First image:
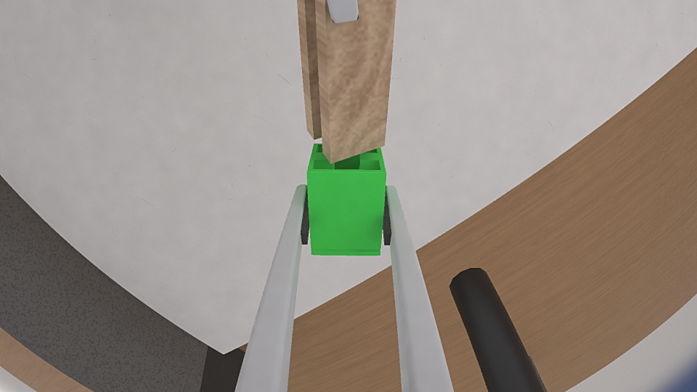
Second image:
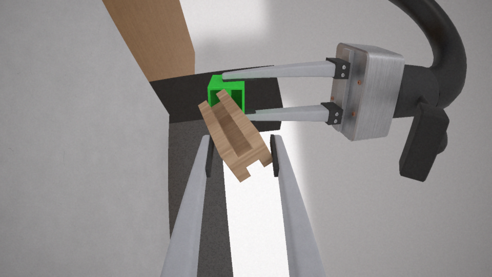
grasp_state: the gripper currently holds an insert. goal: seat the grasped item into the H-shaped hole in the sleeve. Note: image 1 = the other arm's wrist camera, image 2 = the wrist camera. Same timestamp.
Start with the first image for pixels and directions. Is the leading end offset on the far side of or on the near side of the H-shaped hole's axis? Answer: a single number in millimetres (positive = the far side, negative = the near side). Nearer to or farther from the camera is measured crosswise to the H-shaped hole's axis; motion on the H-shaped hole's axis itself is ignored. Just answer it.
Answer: 6

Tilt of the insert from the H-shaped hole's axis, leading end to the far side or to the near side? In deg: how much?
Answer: far side, 18°

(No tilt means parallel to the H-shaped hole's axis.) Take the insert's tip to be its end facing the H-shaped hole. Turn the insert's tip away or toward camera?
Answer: toward

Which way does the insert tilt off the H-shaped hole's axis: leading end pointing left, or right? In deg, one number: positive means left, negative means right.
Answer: 0

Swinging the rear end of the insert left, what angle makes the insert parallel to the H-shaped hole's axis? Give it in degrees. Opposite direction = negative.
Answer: 0

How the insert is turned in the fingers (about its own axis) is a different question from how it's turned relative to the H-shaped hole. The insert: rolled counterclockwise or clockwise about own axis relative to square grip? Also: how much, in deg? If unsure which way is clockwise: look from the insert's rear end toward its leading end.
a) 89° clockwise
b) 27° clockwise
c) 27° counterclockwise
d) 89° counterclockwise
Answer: c

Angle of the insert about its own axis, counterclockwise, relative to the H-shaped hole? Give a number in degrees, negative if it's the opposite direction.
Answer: 27

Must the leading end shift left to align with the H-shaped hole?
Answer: no

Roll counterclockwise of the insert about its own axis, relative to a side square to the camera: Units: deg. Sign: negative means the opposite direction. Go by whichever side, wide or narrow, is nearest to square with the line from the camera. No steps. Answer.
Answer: 27
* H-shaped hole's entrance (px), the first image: (346, 156)
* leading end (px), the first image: (344, 138)
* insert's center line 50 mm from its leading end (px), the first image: (344, 28)
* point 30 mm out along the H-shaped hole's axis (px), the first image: (347, 86)
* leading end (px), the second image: (218, 108)
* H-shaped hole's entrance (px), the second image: (226, 104)
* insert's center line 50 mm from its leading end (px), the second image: (235, 137)
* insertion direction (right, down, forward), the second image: [-0.02, -0.50, 0.87]
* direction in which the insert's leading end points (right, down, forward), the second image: [-0.32, -0.48, 0.82]
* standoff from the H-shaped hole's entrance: 6 mm
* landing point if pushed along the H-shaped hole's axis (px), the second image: (218, 105)
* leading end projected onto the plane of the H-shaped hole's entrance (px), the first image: (344, 150)

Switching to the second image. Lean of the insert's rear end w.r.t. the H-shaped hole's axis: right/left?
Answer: right

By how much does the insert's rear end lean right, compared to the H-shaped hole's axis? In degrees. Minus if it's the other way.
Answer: 18
